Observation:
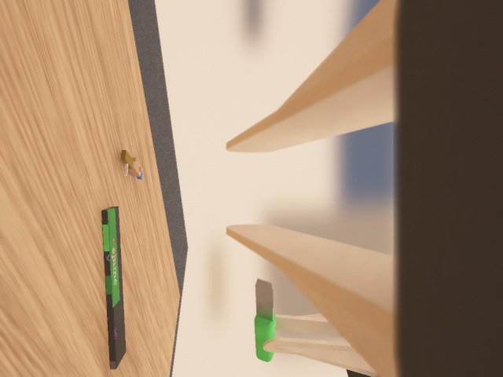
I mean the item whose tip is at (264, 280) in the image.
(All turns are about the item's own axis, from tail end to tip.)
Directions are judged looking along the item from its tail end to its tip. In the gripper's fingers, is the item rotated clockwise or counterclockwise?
counterclockwise
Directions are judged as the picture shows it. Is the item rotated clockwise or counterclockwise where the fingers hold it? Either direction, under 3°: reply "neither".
clockwise
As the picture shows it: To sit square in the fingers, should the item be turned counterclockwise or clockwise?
counterclockwise
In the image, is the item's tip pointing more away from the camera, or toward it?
toward
